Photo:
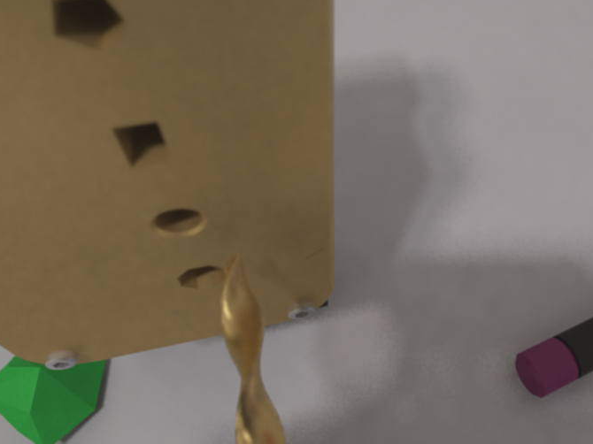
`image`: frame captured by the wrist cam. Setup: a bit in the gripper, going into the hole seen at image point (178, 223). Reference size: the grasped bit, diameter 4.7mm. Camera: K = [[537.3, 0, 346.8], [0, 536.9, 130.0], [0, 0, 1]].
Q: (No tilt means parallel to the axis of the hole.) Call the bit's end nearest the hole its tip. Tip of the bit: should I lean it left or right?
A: Right.
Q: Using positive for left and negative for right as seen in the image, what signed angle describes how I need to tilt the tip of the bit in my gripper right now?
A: -3°
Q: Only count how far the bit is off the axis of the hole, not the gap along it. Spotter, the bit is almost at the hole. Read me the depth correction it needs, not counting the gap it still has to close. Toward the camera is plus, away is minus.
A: +5.8 mm
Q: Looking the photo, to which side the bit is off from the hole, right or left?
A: Right
